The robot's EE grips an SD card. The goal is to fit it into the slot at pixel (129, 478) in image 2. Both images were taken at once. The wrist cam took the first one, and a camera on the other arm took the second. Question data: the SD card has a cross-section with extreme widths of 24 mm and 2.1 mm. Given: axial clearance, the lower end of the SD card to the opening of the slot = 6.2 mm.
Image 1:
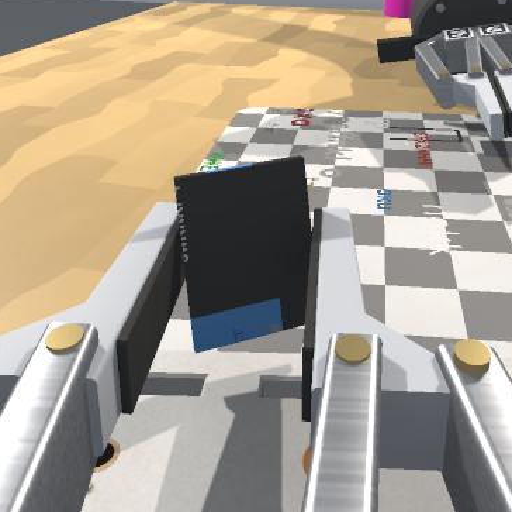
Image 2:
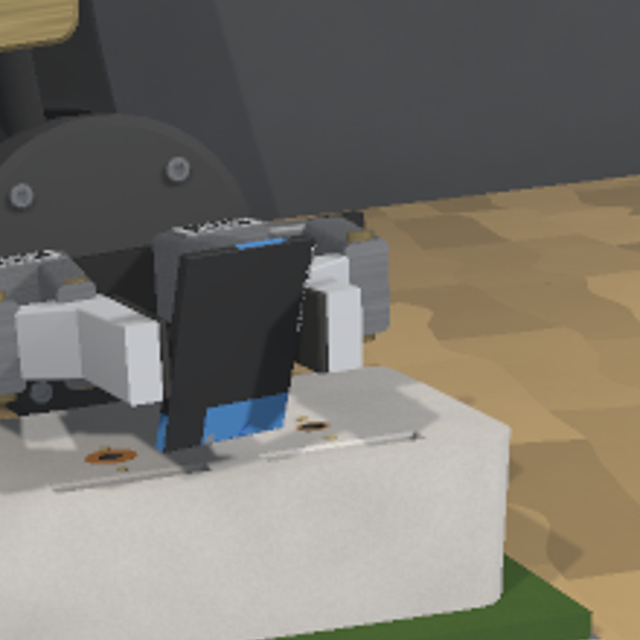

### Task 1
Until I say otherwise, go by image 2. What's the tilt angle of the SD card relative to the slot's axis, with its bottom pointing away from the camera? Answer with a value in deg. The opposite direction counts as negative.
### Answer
9
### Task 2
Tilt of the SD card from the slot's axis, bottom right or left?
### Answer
left
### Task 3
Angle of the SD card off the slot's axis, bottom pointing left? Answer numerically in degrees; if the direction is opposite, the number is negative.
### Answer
9
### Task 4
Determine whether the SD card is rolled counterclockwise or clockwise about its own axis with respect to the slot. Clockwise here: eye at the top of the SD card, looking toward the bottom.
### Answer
counterclockwise
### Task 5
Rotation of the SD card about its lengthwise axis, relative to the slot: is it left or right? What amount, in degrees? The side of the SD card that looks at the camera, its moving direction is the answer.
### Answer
right, 20°
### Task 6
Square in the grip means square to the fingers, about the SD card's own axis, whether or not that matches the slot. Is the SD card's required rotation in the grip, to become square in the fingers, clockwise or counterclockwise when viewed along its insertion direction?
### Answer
Clockwise
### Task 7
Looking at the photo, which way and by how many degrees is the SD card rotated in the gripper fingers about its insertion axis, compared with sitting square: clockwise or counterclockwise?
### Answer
counterclockwise, 19°
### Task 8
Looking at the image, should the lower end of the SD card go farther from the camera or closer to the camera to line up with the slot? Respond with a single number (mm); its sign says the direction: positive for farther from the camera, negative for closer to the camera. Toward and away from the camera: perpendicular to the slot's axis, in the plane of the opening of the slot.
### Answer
2.2
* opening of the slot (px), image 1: [334, 388]
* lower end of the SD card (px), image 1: [259, 334]
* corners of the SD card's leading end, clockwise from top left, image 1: [193, 348], [318, 316], [321, 321], [195, 354]
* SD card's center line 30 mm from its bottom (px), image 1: [241, 176]
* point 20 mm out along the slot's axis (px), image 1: [335, 290]
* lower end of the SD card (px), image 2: [220, 438]
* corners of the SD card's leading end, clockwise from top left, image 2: [155, 449], [275, 423], [282, 428], [162, 454]
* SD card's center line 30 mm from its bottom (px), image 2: [247, 258]
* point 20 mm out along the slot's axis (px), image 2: [123, 361]
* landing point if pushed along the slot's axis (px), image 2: [221, 474]
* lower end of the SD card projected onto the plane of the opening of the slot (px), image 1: [259, 362]
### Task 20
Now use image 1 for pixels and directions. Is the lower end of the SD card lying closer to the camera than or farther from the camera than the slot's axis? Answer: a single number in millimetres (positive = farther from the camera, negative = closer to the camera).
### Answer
6.8
